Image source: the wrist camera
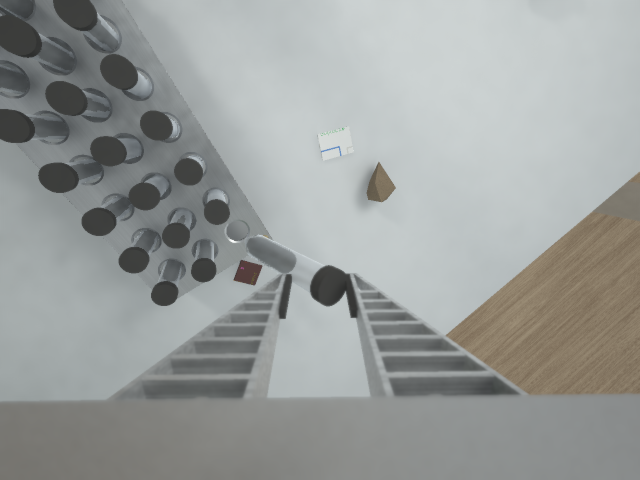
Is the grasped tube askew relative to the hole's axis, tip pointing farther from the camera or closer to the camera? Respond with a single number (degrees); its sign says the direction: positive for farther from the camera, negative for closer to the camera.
-4
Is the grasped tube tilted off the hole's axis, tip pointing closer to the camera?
Yes
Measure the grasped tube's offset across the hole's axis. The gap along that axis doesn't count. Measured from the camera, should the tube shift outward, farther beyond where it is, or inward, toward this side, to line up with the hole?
Outward
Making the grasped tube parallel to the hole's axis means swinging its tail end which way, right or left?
Left
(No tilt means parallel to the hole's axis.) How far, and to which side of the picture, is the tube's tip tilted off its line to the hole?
21° to the left
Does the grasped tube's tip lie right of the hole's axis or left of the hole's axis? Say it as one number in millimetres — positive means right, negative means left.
4.3
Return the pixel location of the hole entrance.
(237, 231)
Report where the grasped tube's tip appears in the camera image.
(246, 240)
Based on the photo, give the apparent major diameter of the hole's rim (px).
22 px
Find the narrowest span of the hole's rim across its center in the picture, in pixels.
20 px
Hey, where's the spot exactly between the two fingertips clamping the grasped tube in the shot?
(317, 277)
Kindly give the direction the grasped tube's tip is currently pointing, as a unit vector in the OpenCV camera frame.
[-0.64, -0.25, 0.72]
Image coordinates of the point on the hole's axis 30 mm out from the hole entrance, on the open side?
(240, 243)
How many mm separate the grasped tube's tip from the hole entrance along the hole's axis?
Can't tell exactly from this far: about 59 to 86 mm. A closer look would settle it.
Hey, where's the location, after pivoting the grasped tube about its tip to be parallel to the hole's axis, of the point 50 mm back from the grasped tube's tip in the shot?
(258, 276)
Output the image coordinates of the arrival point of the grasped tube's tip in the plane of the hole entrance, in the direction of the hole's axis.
(237, 212)
